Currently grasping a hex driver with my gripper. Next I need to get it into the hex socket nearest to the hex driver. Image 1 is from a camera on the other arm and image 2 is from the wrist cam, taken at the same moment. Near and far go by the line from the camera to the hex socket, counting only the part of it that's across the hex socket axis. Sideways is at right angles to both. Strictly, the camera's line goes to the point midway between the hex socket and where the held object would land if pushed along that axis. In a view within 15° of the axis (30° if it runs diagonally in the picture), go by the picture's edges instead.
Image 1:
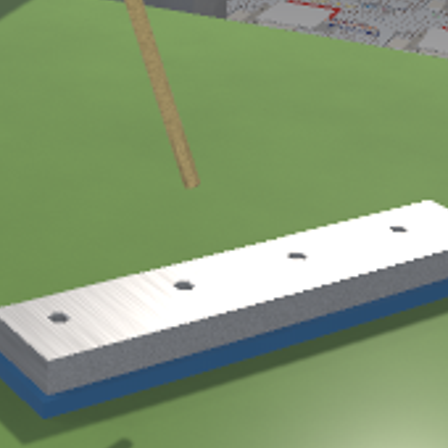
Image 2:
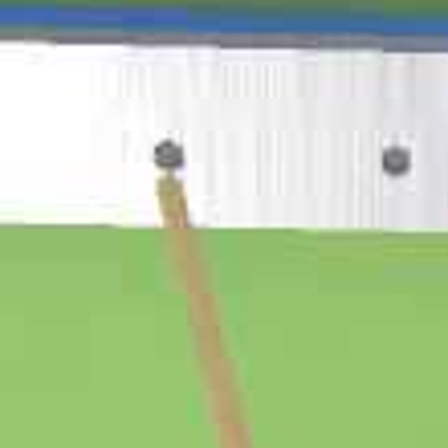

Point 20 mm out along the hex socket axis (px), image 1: (190, 188)
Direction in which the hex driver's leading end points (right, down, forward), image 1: [0.28, 0.92, 0.28]
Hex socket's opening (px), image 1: (184, 285)
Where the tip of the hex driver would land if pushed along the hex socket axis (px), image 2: (186, 121)
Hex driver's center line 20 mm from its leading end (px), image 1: (159, 82)
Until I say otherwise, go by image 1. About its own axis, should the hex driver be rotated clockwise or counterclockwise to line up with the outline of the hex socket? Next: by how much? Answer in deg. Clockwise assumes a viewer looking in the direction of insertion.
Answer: Can't tell exactly from this view: somewhere between 31 degrees clockwise and 8 degrees counterclockwise. A closer look or another angle would help.
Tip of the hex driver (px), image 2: (168, 184)
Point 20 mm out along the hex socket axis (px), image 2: (151, 213)
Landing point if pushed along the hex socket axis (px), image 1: (186, 297)
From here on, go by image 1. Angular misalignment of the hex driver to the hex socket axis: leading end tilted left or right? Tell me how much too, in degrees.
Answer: 21 degrees right
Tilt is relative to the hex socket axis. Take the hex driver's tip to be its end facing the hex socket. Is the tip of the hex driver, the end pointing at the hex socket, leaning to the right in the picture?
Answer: Yes
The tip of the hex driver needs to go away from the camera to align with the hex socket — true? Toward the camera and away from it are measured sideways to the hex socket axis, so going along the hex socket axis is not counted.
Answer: Yes
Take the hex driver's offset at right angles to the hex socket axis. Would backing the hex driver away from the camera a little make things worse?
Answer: No
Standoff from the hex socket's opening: 22.4 mm
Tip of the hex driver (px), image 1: (192, 186)
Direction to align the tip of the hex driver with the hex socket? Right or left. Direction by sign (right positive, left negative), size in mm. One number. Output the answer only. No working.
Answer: -0.5
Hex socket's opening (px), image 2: (168, 156)
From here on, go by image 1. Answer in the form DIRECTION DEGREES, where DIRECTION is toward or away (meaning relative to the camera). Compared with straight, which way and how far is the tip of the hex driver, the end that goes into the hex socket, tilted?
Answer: toward 6
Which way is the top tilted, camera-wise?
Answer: Away from the camera.
